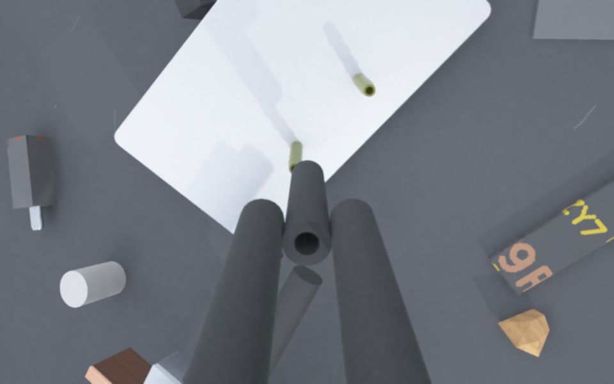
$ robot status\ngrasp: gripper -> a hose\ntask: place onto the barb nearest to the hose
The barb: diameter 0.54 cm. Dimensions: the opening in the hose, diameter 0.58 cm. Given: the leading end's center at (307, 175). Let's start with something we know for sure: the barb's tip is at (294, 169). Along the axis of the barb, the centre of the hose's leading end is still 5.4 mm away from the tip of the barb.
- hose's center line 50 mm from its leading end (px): (307, 239)
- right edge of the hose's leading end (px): (324, 176)
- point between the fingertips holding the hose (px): (307, 222)
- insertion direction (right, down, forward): [0.00, -0.35, 0.94]
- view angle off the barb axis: 18°
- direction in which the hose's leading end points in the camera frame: [0.00, -0.31, 0.95]
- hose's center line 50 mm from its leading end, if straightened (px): (307, 246)
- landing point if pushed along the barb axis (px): (307, 170)
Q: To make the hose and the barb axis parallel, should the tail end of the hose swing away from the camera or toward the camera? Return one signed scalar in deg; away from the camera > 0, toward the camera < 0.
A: 2
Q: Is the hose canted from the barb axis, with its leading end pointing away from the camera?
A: yes
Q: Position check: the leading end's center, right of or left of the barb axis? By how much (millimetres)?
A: right, 4.6 mm
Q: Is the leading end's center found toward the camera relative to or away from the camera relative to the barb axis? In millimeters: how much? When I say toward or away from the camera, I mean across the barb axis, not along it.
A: away, 0.3 mm
